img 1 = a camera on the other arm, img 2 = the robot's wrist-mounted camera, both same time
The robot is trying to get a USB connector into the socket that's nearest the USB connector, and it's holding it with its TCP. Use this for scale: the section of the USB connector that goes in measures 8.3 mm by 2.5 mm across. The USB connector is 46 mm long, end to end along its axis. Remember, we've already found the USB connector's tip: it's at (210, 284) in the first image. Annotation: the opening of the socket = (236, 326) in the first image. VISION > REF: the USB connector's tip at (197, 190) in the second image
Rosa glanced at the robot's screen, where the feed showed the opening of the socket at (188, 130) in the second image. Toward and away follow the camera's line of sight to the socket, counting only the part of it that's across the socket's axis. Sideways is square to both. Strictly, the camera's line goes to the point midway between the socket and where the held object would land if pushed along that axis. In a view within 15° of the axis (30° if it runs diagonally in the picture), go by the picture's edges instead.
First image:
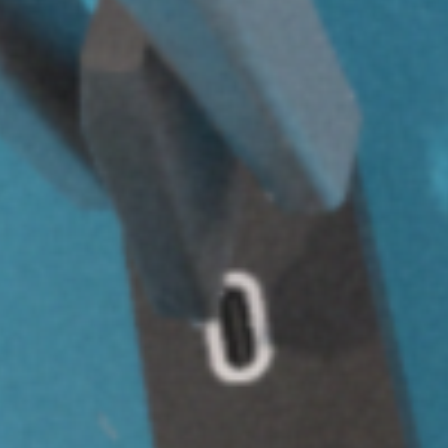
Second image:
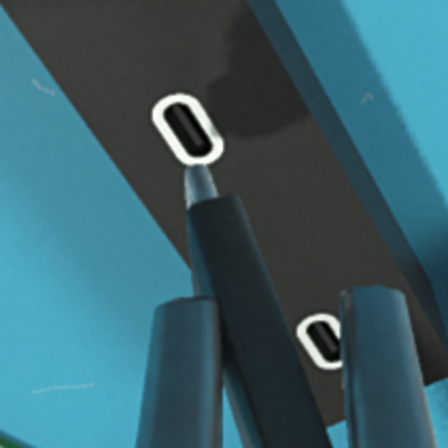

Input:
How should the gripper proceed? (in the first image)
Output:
Swing the USB connector's back end 5.4° to the left and 5.9° away from the viewer, pivoting on its leading end. Roll it 21.1° anticlockwise, as seen from its back end. Then push it straight in.
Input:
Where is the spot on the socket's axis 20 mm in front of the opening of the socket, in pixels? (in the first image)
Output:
(176, 227)
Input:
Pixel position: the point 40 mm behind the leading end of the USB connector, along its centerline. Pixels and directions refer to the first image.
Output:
(137, 54)
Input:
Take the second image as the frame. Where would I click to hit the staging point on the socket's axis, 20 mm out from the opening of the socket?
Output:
(209, 272)
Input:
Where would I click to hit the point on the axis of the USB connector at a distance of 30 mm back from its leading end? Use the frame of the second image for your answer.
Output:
(281, 436)
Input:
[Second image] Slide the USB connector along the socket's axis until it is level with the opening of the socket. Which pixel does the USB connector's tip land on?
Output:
(188, 130)
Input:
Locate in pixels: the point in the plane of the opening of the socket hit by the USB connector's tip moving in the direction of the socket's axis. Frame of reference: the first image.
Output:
(236, 326)
